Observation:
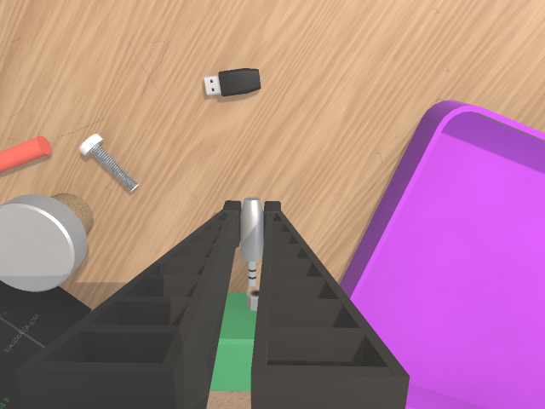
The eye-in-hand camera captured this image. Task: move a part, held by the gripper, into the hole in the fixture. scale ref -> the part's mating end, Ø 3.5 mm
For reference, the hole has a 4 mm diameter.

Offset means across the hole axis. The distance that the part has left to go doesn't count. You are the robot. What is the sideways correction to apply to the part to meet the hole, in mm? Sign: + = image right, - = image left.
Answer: +1.9 mm
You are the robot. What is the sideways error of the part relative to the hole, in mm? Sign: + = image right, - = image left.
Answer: -1.9 mm
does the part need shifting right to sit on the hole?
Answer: yes
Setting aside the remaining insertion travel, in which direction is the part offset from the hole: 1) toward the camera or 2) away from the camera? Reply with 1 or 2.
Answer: 1
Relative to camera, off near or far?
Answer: Near
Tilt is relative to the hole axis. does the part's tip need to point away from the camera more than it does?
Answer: yes
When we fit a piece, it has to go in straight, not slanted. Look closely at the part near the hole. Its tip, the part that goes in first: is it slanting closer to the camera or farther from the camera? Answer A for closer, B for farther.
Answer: A
